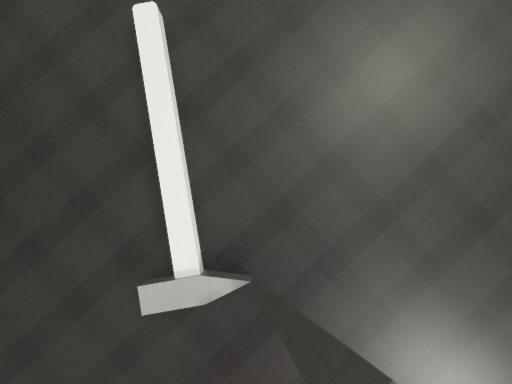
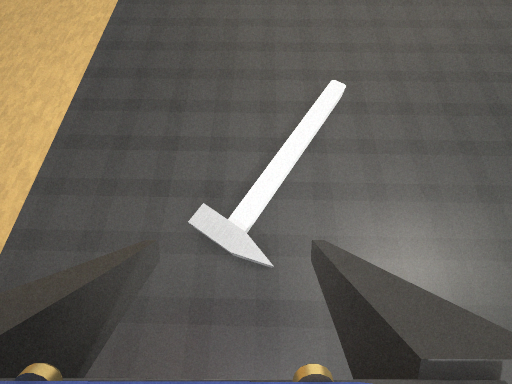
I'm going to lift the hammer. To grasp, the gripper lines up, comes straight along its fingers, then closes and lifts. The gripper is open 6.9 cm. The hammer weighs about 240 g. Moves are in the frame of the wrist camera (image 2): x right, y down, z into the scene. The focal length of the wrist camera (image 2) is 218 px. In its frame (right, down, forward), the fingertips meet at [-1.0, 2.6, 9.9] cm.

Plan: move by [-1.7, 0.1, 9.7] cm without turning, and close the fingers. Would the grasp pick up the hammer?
Yes.
